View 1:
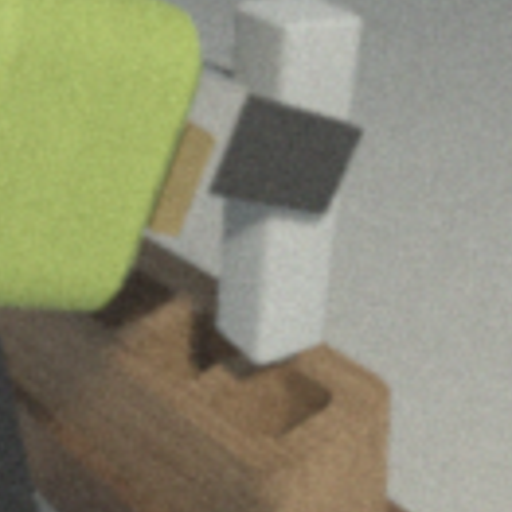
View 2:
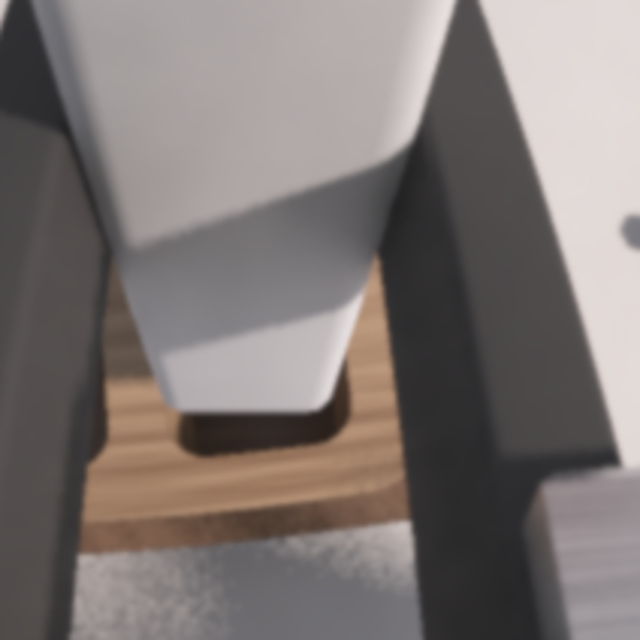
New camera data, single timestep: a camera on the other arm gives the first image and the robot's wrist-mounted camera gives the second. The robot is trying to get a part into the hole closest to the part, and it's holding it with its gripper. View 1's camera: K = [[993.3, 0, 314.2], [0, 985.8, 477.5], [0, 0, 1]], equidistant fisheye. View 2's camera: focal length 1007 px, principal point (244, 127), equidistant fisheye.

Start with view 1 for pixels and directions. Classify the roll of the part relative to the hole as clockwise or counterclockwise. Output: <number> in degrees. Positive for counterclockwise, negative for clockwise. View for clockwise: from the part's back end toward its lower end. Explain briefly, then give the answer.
Across its lower end, its midline runs from (238, 346) to (298, 325)
Matched to the hole, that would run from (240, 348) to (295, 323)
So it's rolled about 6° clockwise
Answer: -6
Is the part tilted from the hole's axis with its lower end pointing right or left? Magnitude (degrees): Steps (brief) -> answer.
Lower end at (268, 335)
50 mm back along its center line: (284, 157)
If it were straight, that would be at (257, 160)
The difference has a component of 27.1 px right
At about 4.44 px/mm, that's 27.1 / 4.44 = 6.1 mm
Its back end leans asin(6.1 / 50) = 7° that way, so its lower end points left
Answer: Left, 7 deg
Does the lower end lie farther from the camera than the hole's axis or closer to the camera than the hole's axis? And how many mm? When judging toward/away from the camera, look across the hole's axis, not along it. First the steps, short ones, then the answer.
Lower end at (268, 335), hole at (271, 397)
Gap along the axis ≈ 20.6 mm
Pushed straight in, it lands at (272, 396)
Its miss has a component of 1.0 px farther from the camera
Scale that way ≈ 2.39 px/mm
Offset = 1.0 / 2.39 = 0.4 mm
Answer: Farther, 0.4 mm
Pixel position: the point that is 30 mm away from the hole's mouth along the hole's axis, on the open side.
(265, 306)
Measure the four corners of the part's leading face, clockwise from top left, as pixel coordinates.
(217, 328), (277, 308), (320, 343), (259, 365)
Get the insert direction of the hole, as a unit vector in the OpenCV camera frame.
[0.02, 0.71, 0.71]
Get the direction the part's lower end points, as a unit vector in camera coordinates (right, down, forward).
[-0.10, 0.73, 0.67]
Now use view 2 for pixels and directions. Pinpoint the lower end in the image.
(245, 331)
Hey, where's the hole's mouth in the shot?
(252, 359)
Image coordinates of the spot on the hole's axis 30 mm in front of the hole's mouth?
(243, 321)
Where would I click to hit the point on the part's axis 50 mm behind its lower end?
(244, 141)
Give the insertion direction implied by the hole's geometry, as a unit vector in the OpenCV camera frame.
[0.04, 0.37, 0.93]
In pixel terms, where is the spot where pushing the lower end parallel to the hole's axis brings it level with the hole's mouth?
(251, 356)
